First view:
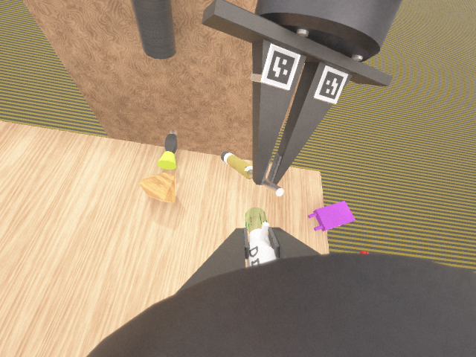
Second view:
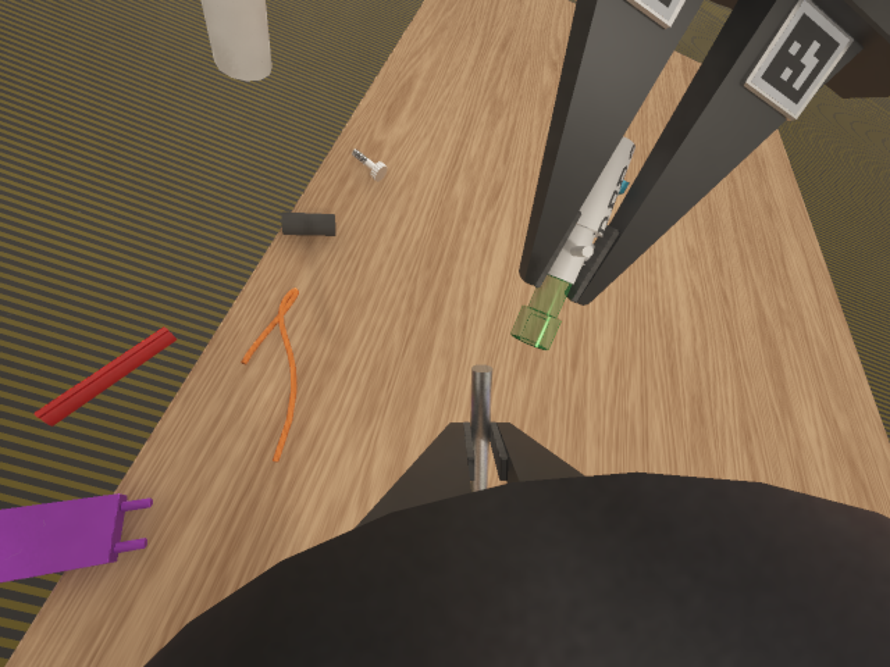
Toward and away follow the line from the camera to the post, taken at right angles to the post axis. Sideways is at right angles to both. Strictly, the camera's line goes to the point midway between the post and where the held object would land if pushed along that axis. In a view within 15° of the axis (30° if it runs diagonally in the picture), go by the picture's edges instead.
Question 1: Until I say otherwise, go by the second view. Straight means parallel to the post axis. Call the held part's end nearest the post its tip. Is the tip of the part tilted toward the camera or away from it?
toward
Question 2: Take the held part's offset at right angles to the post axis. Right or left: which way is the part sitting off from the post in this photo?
right
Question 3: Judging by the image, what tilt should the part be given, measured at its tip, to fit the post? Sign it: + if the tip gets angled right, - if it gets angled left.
20°
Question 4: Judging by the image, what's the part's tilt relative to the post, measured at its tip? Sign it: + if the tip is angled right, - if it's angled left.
-20°
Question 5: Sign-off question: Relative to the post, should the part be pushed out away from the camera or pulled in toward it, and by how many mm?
In toward the camera, 16.2 mm
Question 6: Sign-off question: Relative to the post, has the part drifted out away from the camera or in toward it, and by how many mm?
Out away from the camera, 16.2 mm
